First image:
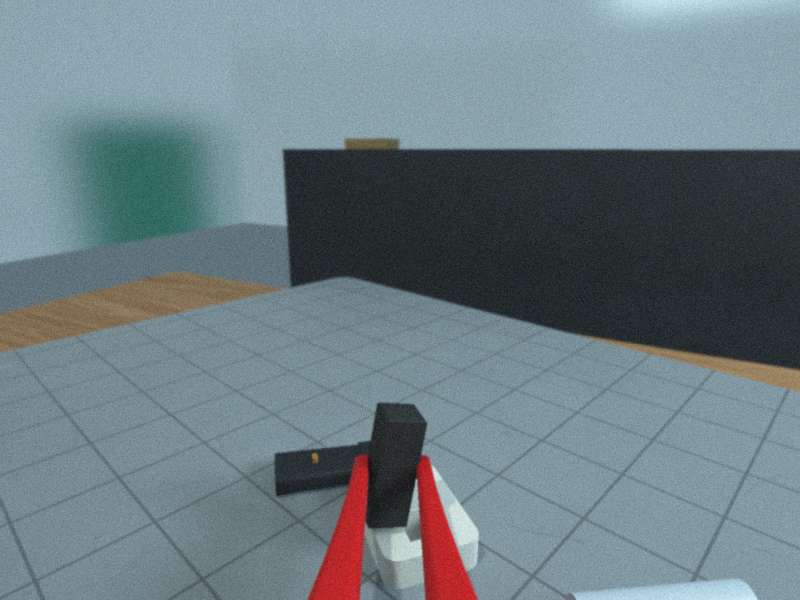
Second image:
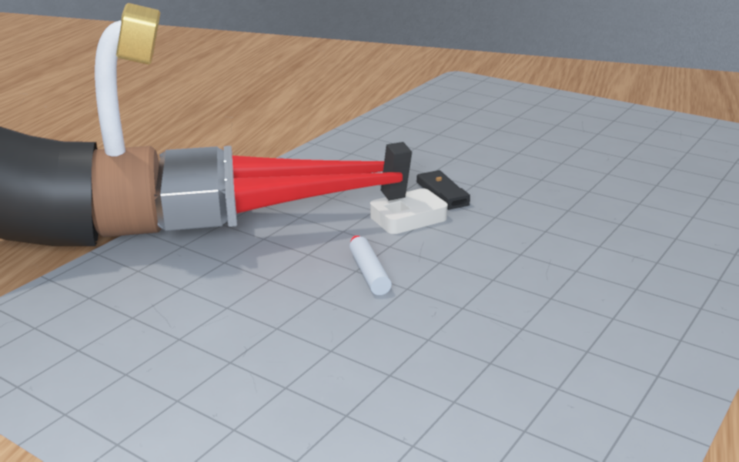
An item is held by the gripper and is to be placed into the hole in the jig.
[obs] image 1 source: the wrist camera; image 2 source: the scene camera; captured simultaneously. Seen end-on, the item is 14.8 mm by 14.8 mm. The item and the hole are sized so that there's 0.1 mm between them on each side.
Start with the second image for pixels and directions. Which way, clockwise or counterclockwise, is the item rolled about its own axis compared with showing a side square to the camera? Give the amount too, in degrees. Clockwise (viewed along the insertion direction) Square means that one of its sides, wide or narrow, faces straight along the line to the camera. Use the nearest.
30° counterclockwise
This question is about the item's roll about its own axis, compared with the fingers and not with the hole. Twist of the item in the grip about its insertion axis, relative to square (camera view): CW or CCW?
CCW
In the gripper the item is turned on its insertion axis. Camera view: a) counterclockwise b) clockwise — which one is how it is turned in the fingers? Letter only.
a
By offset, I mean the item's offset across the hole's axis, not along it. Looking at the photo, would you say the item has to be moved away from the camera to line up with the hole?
No
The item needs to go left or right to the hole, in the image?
Right
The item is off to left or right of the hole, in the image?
Left
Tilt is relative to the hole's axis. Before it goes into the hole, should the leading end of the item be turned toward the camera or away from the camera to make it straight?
toward
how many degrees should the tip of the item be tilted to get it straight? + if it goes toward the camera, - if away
+9°
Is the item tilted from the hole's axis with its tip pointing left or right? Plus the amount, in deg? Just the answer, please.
6° left
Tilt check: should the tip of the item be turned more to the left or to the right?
right
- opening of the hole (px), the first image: (422, 522)
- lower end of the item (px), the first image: (382, 516)
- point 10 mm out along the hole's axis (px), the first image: (422, 500)
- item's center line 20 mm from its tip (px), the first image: (391, 468)
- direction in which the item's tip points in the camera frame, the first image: [-0.17, 0.96, 0.20]
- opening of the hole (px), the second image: (397, 206)
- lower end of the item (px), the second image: (392, 194)
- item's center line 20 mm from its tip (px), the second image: (395, 173)
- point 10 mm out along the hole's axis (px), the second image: (397, 194)
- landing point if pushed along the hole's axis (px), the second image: (392, 198)
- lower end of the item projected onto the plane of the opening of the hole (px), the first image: (382, 523)
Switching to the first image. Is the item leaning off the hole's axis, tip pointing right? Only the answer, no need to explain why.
no
